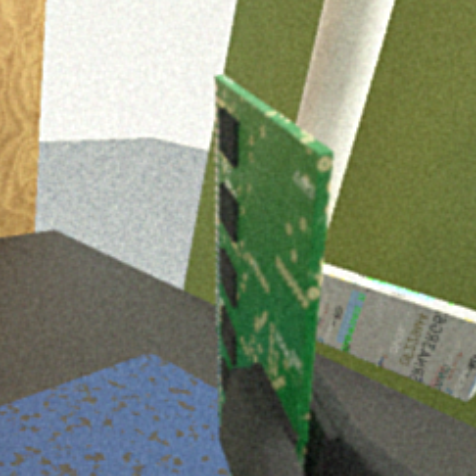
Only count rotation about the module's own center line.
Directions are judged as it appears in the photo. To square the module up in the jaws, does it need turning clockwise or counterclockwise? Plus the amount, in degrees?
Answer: Clockwise, 9 degrees
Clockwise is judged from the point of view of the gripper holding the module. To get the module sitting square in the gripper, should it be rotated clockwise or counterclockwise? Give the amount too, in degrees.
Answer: Clockwise, 9 degrees
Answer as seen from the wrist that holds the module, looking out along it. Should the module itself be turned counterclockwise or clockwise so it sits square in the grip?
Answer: Clockwise
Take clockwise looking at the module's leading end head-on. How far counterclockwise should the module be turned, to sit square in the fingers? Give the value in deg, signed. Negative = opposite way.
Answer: 9
